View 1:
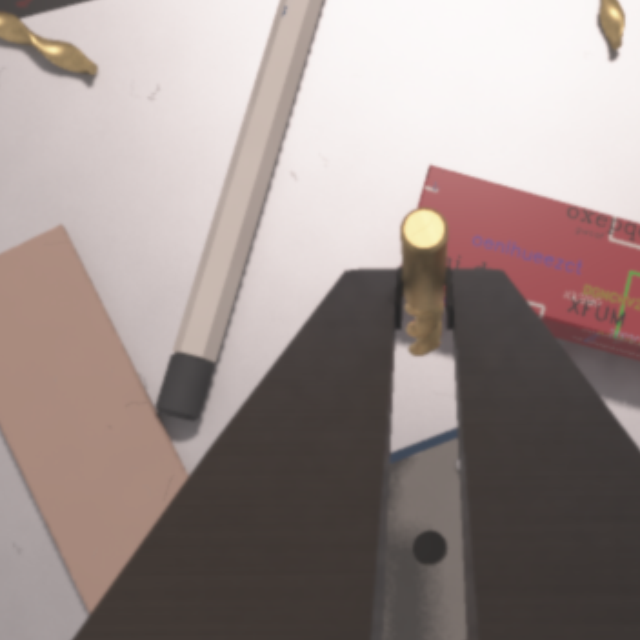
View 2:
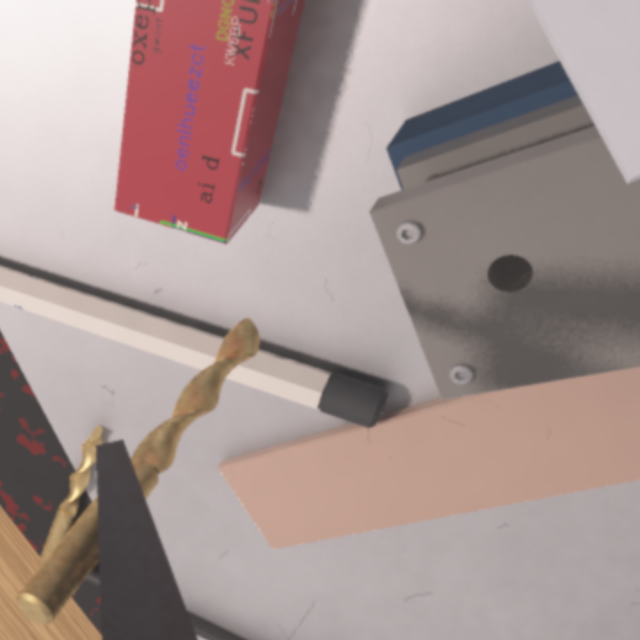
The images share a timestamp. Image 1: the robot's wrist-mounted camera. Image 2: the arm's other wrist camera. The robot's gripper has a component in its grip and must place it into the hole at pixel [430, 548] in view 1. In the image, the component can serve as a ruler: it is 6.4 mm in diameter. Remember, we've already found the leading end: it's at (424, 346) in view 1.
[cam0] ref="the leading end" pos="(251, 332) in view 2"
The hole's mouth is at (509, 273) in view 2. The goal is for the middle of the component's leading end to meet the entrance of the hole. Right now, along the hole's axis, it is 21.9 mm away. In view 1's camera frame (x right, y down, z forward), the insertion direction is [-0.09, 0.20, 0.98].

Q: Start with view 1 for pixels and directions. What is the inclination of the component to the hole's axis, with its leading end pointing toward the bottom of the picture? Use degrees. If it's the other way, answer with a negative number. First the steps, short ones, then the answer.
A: Leading end at (424, 346)
50 mm back along its center line: (424, 274)
If it were straight, that would be at (443, 301)
The difference has a component of 26.3 px toward the top of the picture
At about 6.66 px/mm, that's 26.3 / 6.66 = 3.9 mm
Its rear end leans asin(3.9 / 50) = 4° that way, so its leading end points toward the bottom of the picture
=> +4
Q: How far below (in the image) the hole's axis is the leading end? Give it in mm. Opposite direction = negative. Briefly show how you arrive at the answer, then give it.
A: Leading end at (424, 346), hole at (430, 548)
Gap along the axis ≈ 21.9 mm
Pushed straight in, it lands at (418, 360)
Its miss has a component of 187.5 px toward the top of the picture
Scale that way ≈ 4.99 px/mm
Offset = 187.5 / 4.99 = 37.6 mm
=> -37.6
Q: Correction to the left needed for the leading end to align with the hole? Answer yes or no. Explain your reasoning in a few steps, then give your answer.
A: Leading end at (424, 346), hole at (430, 548)
Gap along the axis ≈ 21.9 mm
Pushed straight in, it lands at (418, 360)
Its miss has a component of 13.0 px to the left
Scale that way ≈ 4.92 px/mm
Offset = 13.0 / 4.92 = 2.6 mm
=> no
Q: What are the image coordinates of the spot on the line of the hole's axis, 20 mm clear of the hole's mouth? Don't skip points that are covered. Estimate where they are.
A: (436, 551)
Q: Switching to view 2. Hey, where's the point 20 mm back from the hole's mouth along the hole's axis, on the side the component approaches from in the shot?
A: (483, 334)
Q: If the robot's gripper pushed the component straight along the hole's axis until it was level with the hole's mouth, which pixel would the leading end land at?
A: (292, 273)
